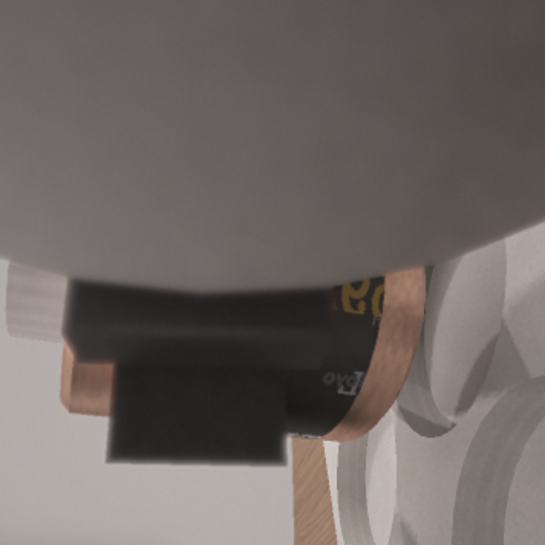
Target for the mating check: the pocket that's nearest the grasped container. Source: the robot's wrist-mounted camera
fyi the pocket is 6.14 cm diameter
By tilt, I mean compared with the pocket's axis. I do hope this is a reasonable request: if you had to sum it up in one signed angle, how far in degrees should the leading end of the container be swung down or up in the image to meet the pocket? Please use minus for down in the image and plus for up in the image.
+4.8°

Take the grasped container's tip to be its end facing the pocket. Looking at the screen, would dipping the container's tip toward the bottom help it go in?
No

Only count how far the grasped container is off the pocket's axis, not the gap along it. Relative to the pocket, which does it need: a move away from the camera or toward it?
toward

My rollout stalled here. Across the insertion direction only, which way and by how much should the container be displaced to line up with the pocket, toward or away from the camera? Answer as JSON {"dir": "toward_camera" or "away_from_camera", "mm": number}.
{"dir": "toward_camera", "mm": 5.6}

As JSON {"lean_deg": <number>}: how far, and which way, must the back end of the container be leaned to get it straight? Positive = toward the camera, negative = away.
{"lean_deg": -10.7}

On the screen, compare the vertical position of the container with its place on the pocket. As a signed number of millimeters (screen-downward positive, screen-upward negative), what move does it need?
-5.5 mm

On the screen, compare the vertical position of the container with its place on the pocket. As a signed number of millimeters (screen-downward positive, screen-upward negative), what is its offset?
+5.5 mm

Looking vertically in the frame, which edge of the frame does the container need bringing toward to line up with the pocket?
The top edge
